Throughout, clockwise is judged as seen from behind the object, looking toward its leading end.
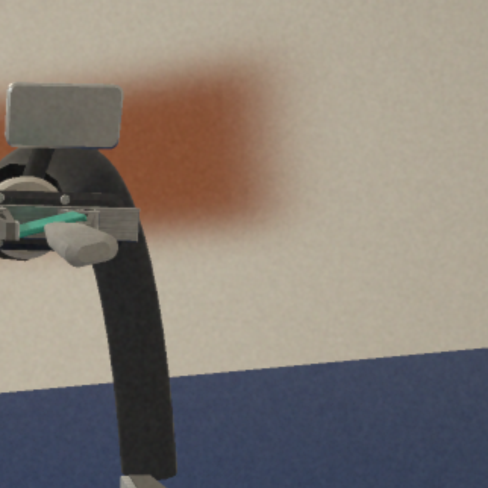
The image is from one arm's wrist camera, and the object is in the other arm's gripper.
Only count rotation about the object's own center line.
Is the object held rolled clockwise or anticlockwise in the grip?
clockwise
